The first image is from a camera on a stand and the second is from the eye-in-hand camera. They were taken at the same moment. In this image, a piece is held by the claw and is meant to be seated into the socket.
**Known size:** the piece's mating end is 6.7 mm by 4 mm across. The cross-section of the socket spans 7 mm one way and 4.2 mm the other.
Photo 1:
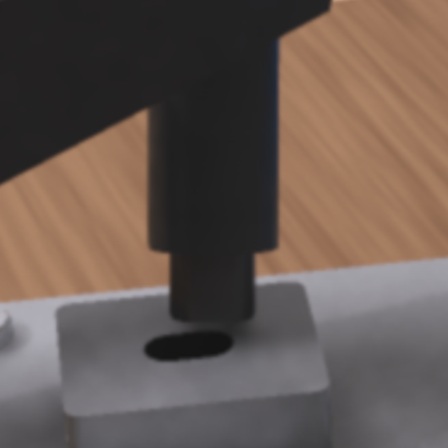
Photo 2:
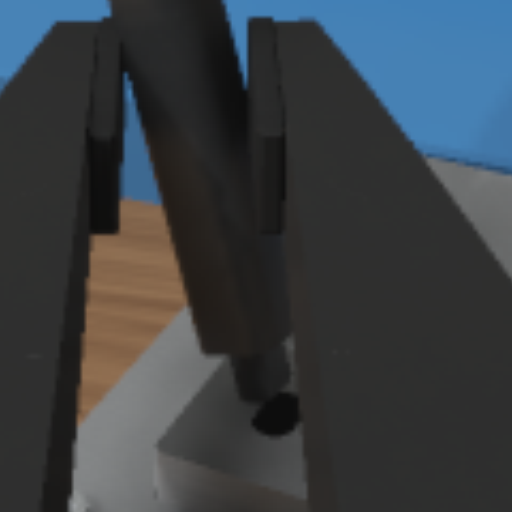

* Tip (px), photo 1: (212, 317)
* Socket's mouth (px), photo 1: (188, 346)
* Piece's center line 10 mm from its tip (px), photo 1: (212, 190)
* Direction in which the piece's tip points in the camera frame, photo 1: [-0.01, 0.99, 0.14]
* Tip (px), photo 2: (266, 387)
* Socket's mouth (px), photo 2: (280, 414)
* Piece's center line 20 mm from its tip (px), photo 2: (216, 194)
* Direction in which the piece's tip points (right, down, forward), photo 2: [0.24, 0.96, 0.17]
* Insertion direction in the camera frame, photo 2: [0.00, 0.92, 0.39]
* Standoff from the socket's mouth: 0.9 mm
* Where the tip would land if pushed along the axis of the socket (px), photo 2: (266, 394)
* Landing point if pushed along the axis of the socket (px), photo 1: (213, 327)

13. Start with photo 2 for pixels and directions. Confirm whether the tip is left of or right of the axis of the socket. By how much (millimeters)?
1.4 mm left

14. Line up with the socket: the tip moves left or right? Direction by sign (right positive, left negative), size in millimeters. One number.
1.4

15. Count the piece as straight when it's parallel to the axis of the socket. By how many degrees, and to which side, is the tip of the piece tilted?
14° to the right

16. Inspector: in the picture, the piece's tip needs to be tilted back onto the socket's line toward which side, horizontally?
Left

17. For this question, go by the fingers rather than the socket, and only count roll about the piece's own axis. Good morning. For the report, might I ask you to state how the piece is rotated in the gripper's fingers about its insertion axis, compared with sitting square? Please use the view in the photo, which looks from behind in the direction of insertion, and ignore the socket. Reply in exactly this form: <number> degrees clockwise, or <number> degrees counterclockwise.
29 degrees clockwise

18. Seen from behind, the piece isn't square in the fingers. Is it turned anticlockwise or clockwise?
clockwise

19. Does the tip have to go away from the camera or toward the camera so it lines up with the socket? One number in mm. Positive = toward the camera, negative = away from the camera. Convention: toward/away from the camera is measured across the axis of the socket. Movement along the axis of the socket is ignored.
3.0

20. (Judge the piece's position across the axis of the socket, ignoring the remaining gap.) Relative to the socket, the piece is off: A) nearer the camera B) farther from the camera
B

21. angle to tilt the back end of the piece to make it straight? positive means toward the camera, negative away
+12°

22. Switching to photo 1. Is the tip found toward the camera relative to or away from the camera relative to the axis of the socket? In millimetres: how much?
2.6 mm away
